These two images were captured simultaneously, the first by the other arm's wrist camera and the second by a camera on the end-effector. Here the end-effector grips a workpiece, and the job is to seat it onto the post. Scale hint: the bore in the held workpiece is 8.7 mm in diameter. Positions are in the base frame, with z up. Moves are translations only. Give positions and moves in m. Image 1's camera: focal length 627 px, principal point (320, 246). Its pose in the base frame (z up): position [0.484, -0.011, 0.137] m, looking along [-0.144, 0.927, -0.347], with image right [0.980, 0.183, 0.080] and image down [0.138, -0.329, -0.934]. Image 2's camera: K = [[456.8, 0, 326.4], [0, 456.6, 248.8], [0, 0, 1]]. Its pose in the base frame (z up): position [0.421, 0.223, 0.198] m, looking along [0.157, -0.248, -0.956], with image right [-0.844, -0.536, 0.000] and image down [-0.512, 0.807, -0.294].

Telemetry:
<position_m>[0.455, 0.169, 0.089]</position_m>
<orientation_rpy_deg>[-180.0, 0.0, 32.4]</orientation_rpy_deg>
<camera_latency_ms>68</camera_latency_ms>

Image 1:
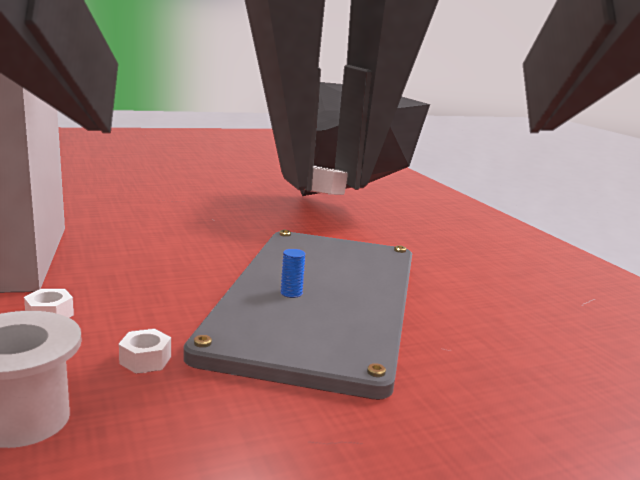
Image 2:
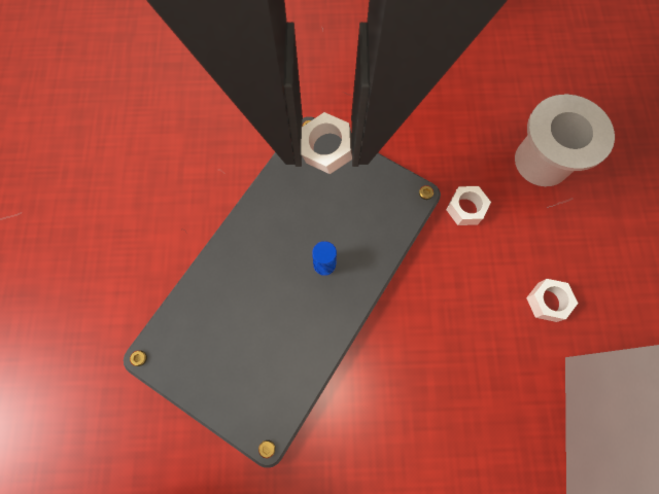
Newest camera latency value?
68 ms
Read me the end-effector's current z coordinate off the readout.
0.089
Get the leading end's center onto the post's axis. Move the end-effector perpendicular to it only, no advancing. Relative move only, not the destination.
[-0.010, 0.019, 0.000]
